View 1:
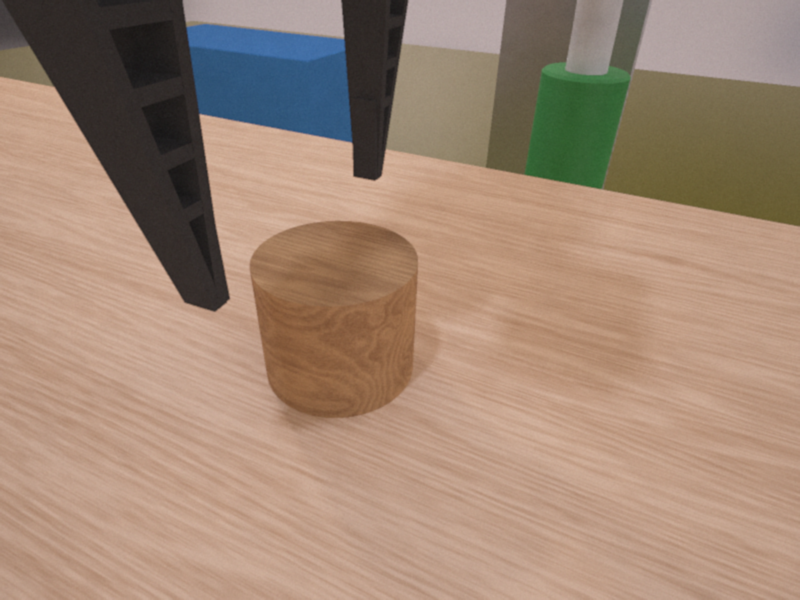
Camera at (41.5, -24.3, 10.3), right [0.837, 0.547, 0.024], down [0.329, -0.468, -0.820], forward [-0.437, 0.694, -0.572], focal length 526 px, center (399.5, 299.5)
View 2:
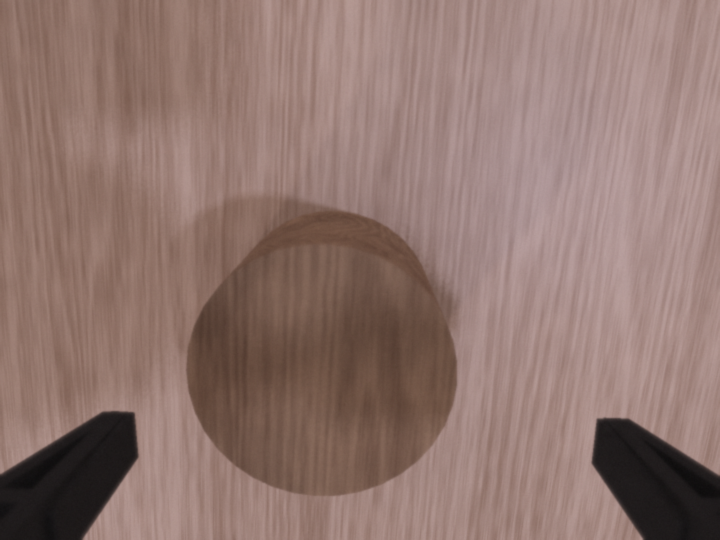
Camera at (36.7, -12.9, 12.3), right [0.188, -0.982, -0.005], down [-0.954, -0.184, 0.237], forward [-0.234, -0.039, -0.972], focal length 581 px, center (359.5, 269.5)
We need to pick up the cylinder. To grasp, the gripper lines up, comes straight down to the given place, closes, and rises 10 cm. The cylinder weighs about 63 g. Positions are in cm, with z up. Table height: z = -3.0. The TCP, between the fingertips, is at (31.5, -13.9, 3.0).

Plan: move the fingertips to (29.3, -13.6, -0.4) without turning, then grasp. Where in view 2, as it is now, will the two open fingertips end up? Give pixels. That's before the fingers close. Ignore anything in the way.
(167, 441) and (500, 446)

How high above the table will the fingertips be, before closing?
2.6 cm

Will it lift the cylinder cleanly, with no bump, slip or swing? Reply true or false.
false
